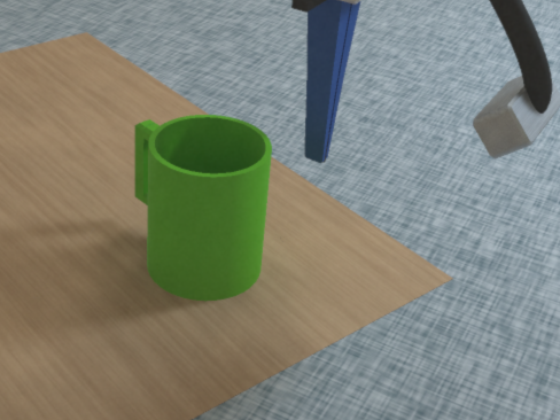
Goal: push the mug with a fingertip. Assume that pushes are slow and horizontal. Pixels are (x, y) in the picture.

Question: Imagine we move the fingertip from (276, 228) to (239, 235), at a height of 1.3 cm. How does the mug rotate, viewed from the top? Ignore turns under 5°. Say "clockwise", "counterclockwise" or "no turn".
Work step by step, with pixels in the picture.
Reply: In the picture, it goes mostly left.
The center of mass is at (199, 209). Projected to the push's height, it's at (198, 242).
The push's line passes through the center of mass.
Pushing left, through the center of mass, slides it with almost no turn.
Answer: no turn
